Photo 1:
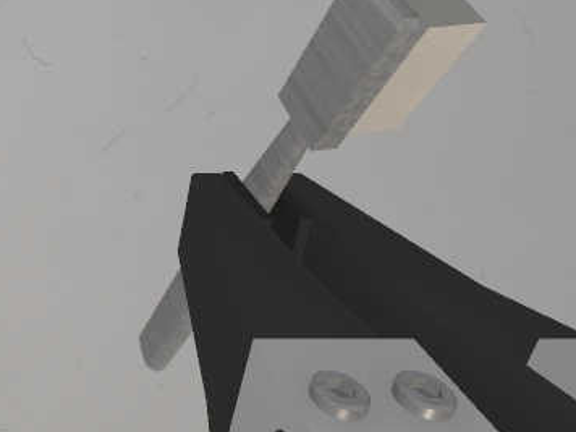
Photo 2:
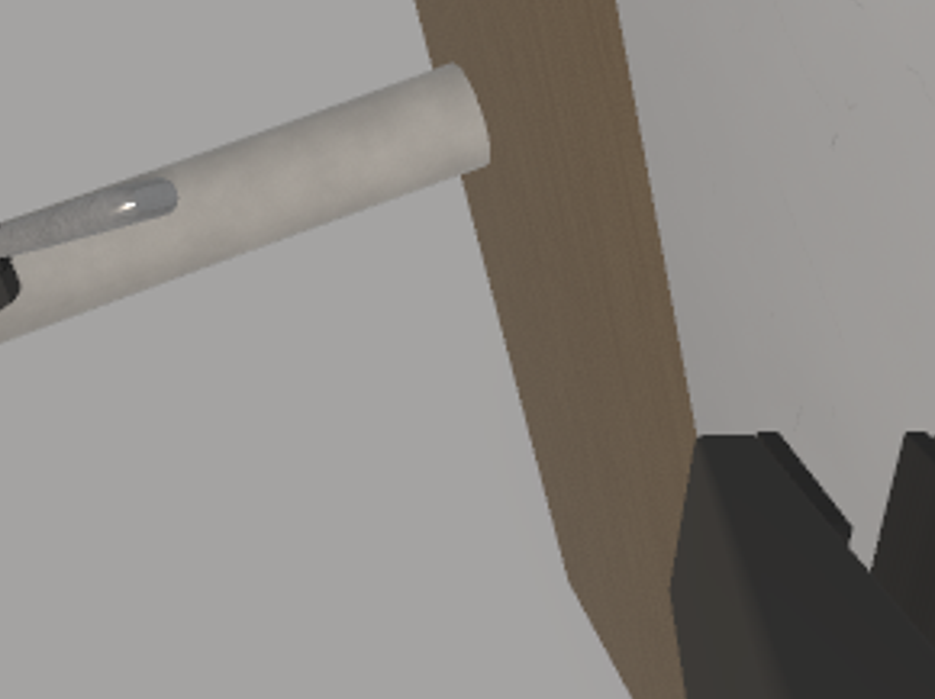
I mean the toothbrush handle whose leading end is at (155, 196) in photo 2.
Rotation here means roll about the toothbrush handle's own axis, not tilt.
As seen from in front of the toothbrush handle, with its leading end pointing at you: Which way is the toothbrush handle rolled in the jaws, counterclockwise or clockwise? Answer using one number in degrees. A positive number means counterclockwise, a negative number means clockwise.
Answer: -7

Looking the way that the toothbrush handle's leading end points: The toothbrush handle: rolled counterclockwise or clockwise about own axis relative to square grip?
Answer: counterclockwise

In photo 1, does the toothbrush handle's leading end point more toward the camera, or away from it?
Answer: away
